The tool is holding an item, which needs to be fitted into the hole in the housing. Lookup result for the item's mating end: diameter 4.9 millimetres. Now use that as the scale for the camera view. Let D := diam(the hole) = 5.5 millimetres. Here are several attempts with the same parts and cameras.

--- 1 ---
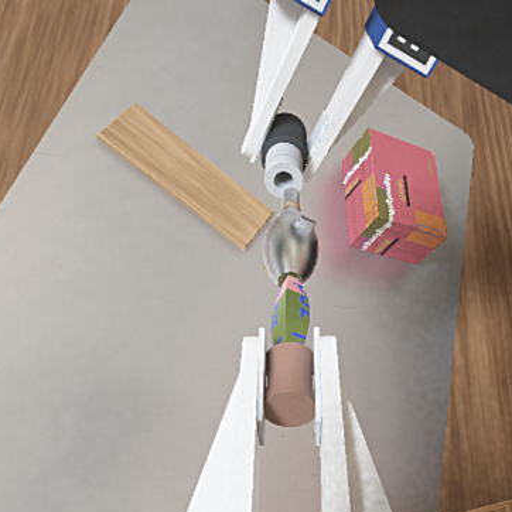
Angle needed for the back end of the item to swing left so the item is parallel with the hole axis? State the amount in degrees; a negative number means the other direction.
0
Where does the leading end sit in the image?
(291, 195)

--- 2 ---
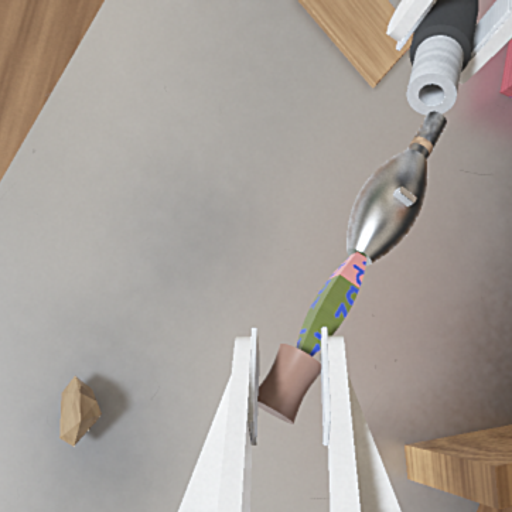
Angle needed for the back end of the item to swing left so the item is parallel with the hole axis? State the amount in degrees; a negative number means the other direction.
-16
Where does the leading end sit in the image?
(437, 119)

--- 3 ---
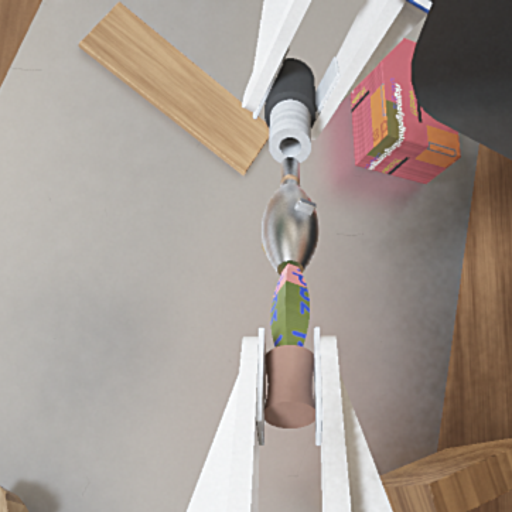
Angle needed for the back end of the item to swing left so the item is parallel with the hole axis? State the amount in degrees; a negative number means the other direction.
0
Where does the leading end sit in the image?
(290, 164)

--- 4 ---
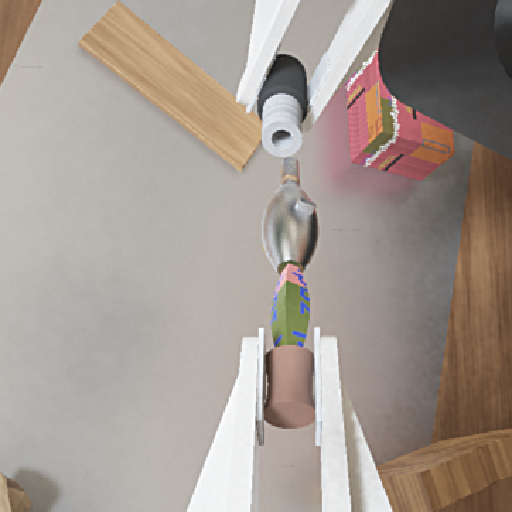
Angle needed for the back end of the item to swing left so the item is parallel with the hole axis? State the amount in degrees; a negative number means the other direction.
0
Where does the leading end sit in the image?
(290, 164)

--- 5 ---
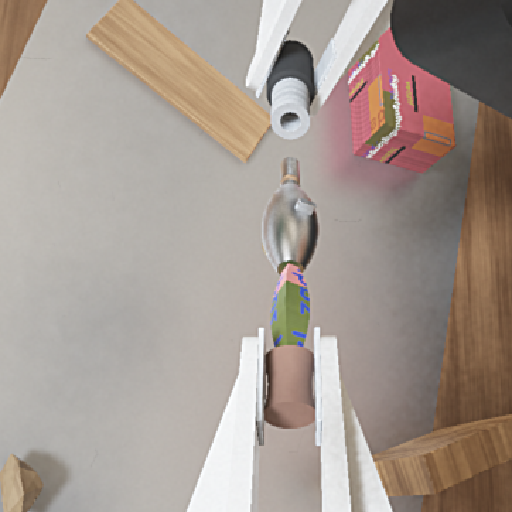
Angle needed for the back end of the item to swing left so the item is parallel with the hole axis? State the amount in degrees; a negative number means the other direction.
0
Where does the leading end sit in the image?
(290, 164)

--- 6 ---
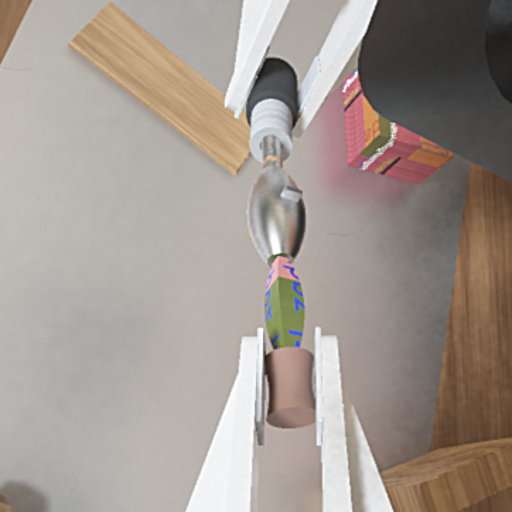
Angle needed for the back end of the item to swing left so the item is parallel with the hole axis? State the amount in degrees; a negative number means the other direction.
5
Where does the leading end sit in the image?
(270, 142)

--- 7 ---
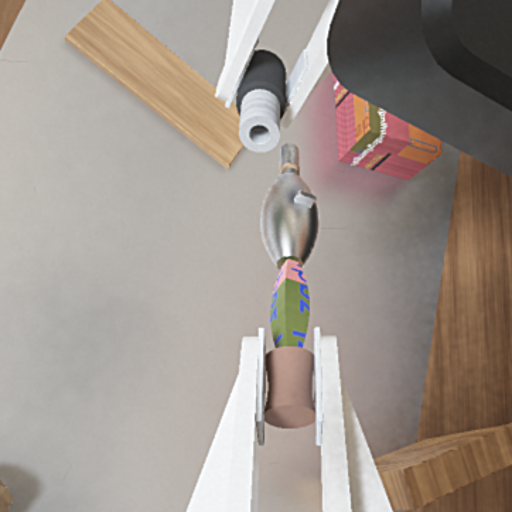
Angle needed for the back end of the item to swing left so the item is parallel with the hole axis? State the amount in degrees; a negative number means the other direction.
0
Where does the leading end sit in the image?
(289, 151)

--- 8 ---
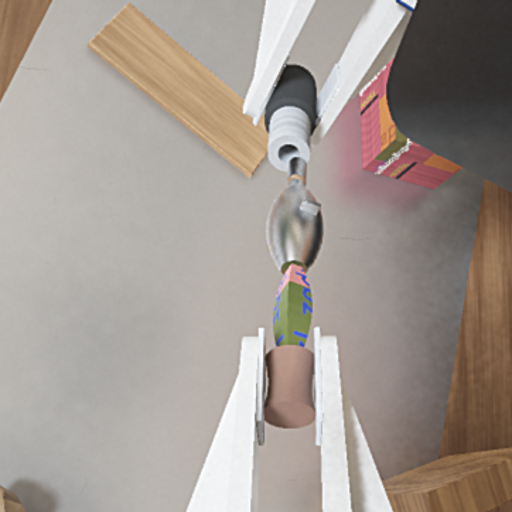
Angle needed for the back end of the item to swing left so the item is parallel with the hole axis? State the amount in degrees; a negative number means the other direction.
0
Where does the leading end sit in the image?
(297, 164)
